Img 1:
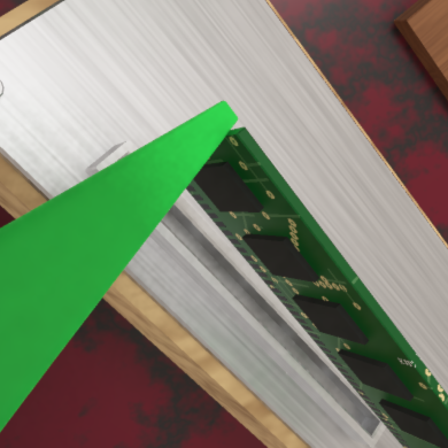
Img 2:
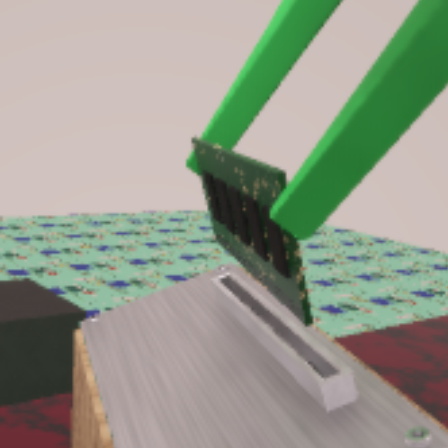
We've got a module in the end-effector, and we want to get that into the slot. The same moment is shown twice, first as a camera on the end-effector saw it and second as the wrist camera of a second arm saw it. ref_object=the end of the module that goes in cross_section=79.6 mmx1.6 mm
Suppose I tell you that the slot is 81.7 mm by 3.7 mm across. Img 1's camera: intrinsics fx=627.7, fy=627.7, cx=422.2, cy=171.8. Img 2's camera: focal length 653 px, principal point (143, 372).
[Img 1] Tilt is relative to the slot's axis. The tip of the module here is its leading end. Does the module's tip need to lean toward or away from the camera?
It needs to lean toward the camera.
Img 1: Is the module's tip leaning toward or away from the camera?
It's leaning away from the camera.
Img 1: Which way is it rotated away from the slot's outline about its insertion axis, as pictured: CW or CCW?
CW
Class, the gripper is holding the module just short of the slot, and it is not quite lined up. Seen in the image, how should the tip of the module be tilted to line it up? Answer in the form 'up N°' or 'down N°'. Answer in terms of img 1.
down 3°
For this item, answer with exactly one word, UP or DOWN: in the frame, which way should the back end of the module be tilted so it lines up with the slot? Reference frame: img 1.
UP
